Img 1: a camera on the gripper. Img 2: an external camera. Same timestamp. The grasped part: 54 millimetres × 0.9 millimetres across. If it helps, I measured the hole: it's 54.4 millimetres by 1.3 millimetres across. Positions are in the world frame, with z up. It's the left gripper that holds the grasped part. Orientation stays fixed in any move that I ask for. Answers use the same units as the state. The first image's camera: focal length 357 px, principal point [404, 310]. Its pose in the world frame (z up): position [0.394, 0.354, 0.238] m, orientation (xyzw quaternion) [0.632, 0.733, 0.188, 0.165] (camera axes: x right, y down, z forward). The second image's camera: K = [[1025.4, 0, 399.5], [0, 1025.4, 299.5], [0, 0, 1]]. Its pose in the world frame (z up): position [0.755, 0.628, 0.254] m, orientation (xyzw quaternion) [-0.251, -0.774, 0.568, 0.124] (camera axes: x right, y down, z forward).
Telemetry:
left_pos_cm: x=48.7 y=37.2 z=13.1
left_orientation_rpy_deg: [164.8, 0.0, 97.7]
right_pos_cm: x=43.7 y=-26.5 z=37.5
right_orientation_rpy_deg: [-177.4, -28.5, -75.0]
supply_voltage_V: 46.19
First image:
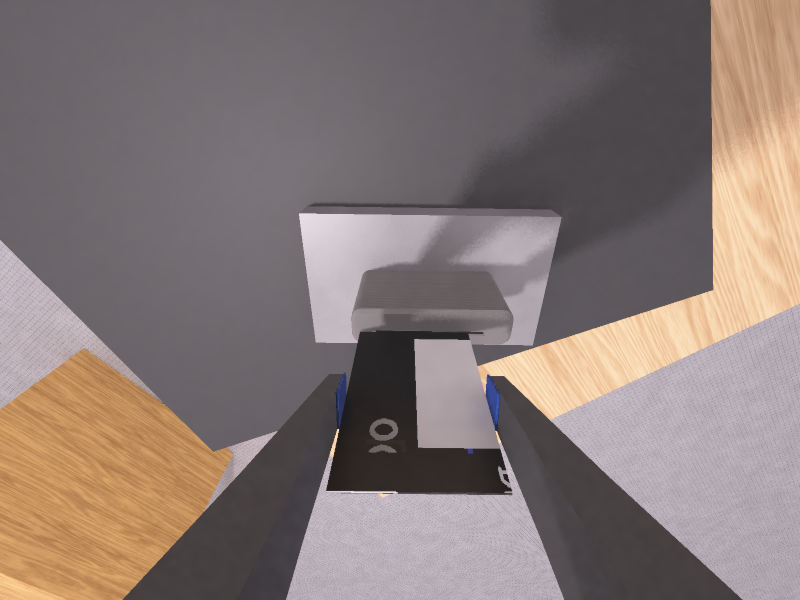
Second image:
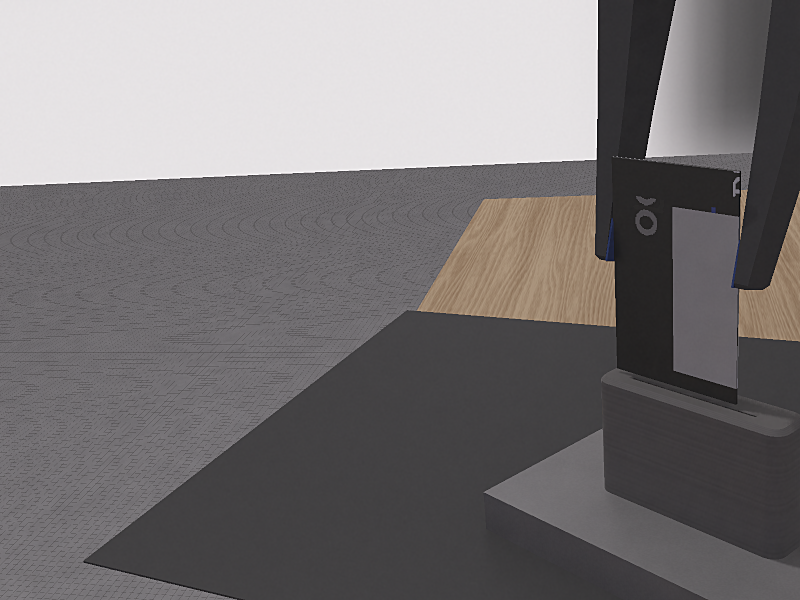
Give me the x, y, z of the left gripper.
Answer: x=48.7 y=37.2 z=13.1

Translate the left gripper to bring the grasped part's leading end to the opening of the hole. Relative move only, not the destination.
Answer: x=0.0 y=0.8 z=-0.1
